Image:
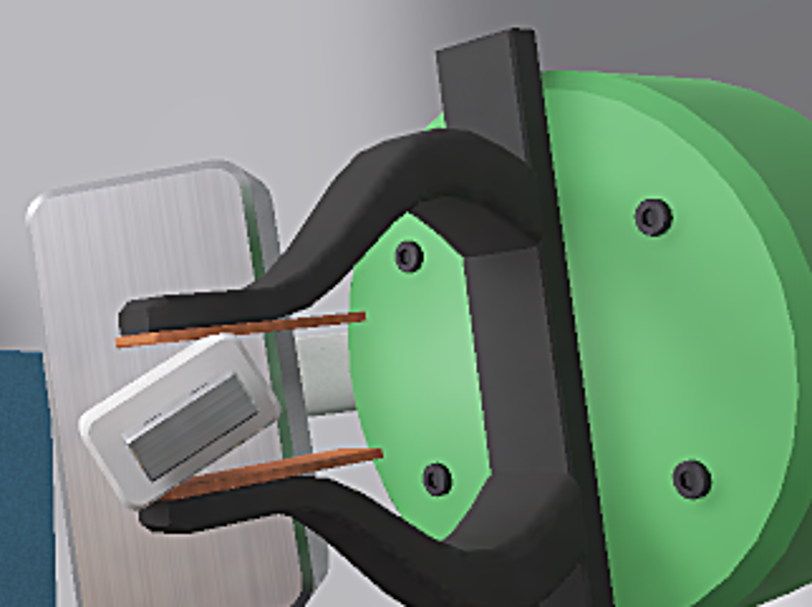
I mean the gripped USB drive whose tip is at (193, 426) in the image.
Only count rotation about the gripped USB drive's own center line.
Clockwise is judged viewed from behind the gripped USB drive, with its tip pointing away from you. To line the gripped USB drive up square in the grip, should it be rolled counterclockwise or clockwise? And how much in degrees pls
26.0 degrees counterclockwise

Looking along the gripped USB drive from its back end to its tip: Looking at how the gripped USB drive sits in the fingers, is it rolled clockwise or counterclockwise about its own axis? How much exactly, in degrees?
26.0 degrees clockwise

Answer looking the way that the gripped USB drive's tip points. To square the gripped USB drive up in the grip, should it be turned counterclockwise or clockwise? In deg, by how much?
26.0 degrees counterclockwise
